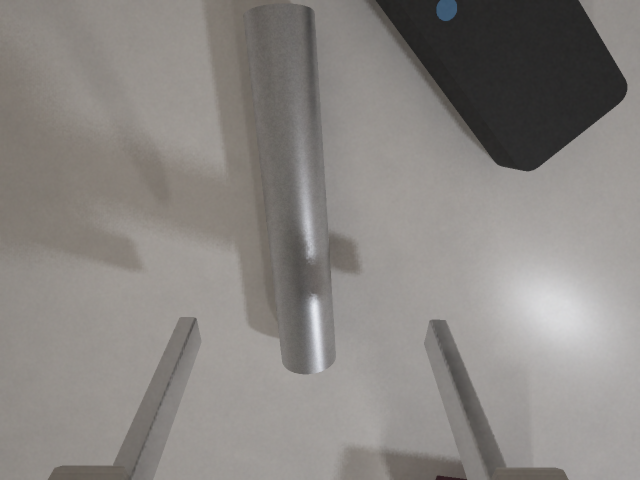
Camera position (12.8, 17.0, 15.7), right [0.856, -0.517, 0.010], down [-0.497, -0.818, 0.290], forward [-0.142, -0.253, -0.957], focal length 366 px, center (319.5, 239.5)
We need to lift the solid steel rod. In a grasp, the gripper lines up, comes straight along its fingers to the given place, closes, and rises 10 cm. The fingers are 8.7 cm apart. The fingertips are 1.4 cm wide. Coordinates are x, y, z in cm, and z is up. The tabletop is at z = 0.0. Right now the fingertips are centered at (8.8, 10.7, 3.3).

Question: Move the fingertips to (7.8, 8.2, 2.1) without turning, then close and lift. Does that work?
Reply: No.

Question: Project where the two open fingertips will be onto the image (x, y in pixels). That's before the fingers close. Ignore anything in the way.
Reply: (223, 370) and (422, 371)

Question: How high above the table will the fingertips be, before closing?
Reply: 2.1 cm
